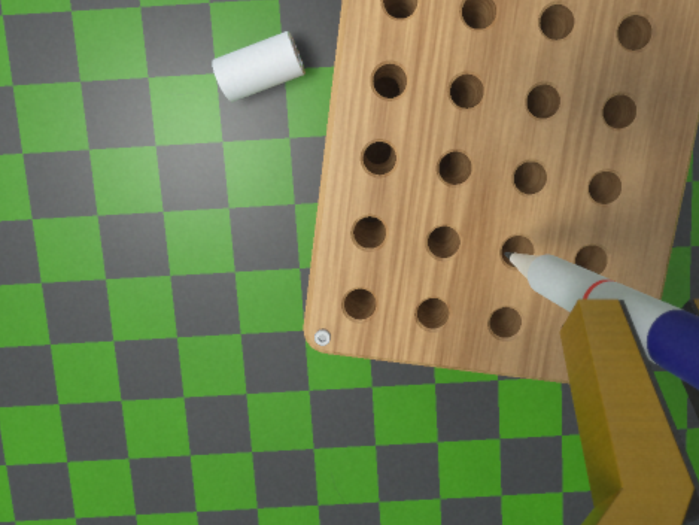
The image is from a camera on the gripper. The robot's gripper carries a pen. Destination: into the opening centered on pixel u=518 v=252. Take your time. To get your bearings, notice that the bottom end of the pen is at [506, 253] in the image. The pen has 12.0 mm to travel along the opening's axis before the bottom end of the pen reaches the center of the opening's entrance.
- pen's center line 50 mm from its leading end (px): [670, 337]
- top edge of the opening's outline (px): [519, 236]
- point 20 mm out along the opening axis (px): [546, 276]
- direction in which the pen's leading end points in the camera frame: [-0.15, -0.07, 0.99]
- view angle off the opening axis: 22 degrees
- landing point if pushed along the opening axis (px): [493, 241]
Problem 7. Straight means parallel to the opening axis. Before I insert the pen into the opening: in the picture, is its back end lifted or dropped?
Lifted
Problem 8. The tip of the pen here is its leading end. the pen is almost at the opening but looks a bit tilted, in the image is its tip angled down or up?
its tip is angled down.
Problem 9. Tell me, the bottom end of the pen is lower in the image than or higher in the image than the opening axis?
higher
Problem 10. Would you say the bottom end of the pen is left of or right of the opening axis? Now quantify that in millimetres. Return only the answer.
left, 6.6 mm
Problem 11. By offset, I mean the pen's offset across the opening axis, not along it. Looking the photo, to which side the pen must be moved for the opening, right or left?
Right
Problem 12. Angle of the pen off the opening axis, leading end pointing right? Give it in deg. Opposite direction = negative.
-9
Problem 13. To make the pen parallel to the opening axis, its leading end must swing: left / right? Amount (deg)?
right, 9 degrees
